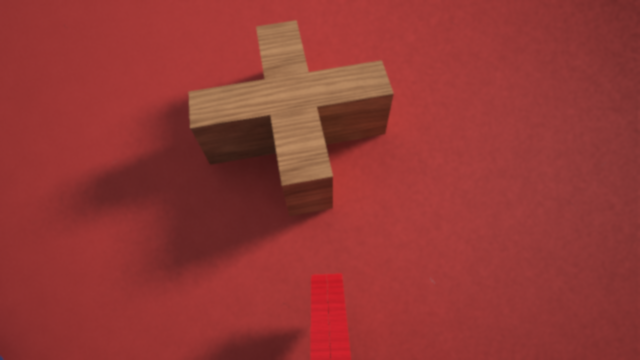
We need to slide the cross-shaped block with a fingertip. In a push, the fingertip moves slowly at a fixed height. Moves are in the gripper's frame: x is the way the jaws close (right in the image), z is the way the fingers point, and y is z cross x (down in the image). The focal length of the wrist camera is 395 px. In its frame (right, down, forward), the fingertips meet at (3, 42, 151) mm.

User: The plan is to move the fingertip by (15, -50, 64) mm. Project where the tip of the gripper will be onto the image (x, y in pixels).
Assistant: (350, 116)

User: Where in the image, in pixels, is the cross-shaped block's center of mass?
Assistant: (293, 114)

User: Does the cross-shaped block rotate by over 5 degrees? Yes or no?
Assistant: Yes
